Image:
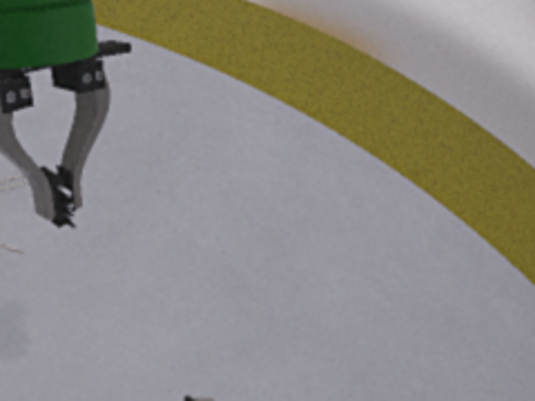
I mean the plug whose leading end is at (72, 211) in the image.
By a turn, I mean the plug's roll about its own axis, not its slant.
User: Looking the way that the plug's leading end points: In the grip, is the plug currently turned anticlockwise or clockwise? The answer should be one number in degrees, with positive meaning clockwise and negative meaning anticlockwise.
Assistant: 7
